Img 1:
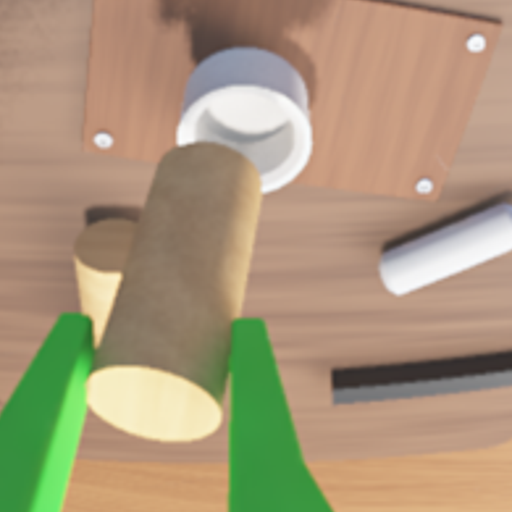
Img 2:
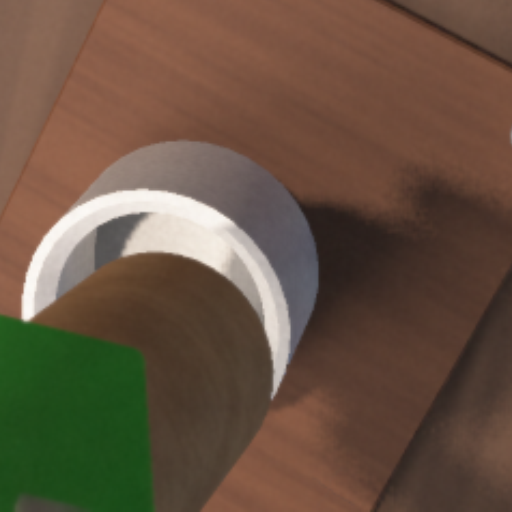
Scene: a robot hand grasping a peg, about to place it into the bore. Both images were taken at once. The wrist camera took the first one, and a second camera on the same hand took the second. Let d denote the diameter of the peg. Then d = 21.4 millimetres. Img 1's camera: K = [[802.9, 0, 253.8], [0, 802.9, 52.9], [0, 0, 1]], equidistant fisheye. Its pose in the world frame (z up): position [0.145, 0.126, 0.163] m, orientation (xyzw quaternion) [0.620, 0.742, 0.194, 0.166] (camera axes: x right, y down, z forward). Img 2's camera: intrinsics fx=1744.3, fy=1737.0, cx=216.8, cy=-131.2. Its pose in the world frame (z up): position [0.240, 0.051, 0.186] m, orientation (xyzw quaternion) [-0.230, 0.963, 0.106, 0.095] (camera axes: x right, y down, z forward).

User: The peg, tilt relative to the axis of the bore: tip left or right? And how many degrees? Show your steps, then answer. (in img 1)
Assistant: Tip at [208, 182]
50 mm back along its center line: [154, 396]
If it were straight, that would be at [192, 387]
The difference has a component of 39.4 px left
At about 6.55 px/mm, that's 39.4 / 6.55 = 6.0 mm
Its rear end leans asin(6.0 / 50) = 7° that way, so its tip points right
So: 7° right
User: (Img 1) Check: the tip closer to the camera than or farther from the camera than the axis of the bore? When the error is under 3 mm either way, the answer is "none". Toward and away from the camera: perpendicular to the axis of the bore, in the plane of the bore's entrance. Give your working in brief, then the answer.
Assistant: Img 1: tip at [208, 182], bore at [244, 142]
Img 2: tip at [162, 365], bore at [154, 322]
Let g be the gap along the axis, d the offset away from img 1's camera, and s the offset to the right in img 1
s ≈ -6.9 mm
In img 1 it looks 8.1 mm out along the axis: 0.59 g + 0.81 d + 0.03 s = 8.1
In img 2 it looks 2.8 mm across the axis (right is positive): -0.98 d + 0.21 s = 2.8
Solving: g = 20.0 mm, d = -4.3 mm
So: closer
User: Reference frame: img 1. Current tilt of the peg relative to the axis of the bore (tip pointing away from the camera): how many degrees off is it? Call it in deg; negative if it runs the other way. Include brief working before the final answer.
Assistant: Tip at [208, 182]
50 mm back along its center line: [154, 396]
If it were straight, that would be at [192, 387]
The difference has a component of 15.1 px farther from the camera
At about 3.75 px/mm, that's 15.1 / 3.75 = 4.0 mm
Its rear end leans asin(4.0 / 50) = 5° that way, so its tip points closer to the camera
So: -5
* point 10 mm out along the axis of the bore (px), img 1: [243, 170]
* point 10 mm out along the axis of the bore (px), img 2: [127, 363]
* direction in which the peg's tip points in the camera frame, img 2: [0.27, -0.02, 0.96]
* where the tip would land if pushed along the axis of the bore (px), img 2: [212, 282]
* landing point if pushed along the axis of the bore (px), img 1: [213, 124]
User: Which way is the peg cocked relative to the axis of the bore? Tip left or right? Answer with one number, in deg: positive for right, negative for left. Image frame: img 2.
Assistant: 2
